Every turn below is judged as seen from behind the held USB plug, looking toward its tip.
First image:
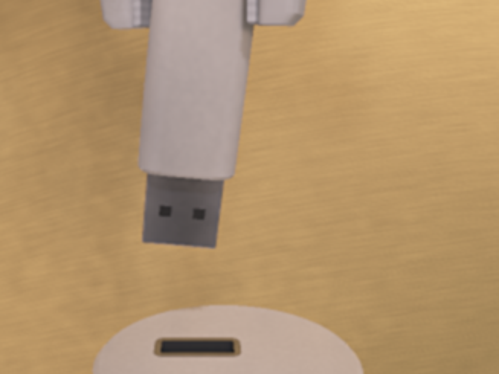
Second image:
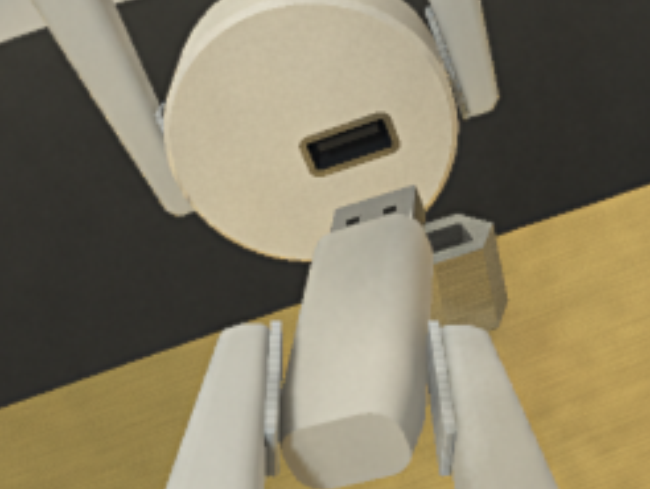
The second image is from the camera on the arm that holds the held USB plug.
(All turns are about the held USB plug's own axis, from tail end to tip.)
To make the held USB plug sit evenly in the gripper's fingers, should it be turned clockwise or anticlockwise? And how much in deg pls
23° clockwise
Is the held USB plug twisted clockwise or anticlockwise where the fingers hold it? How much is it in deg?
23° anticlockwise
